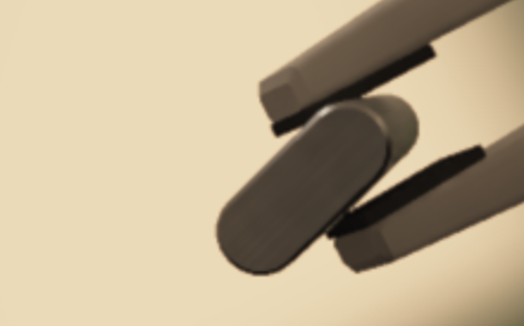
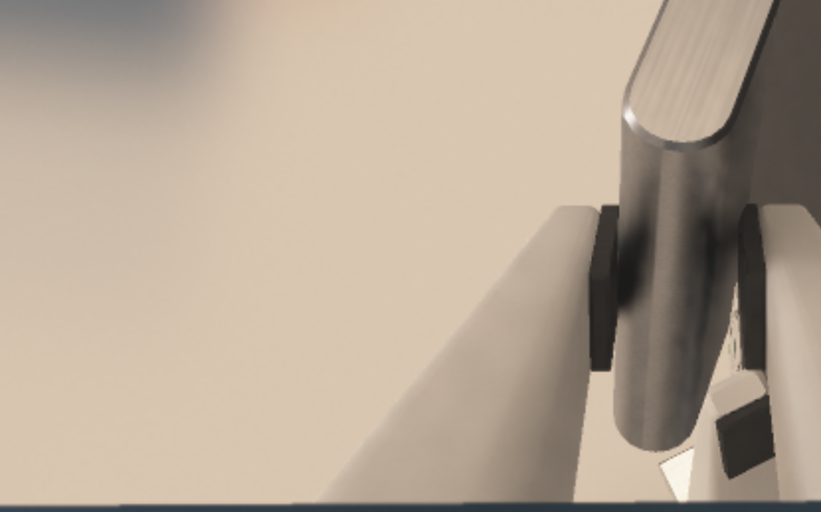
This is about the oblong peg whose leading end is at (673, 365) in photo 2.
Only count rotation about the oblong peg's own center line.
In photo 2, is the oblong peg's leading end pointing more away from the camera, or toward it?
away
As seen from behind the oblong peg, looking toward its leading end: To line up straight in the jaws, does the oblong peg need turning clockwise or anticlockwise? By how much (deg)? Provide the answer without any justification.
anticlockwise, 18.0°
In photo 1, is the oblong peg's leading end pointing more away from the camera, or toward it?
toward
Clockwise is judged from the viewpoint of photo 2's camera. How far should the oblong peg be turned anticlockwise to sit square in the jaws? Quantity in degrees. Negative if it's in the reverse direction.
18.0
